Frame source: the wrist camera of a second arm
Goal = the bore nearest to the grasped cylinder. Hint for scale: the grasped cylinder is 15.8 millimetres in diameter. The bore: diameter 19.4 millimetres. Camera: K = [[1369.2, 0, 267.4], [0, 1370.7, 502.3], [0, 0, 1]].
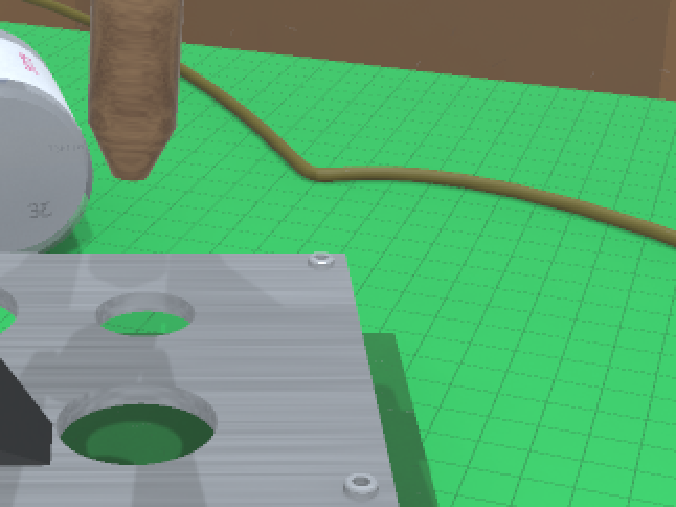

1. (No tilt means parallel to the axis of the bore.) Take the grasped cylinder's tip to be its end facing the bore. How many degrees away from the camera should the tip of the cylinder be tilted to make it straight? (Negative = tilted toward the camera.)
5°
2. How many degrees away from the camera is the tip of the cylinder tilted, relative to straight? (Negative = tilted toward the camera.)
-5°
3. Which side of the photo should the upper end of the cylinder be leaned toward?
The left.
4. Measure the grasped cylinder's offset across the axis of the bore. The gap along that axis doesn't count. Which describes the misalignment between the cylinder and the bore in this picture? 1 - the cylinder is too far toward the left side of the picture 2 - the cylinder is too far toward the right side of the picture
1
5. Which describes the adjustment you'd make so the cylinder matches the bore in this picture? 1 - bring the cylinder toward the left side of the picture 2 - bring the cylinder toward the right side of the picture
2
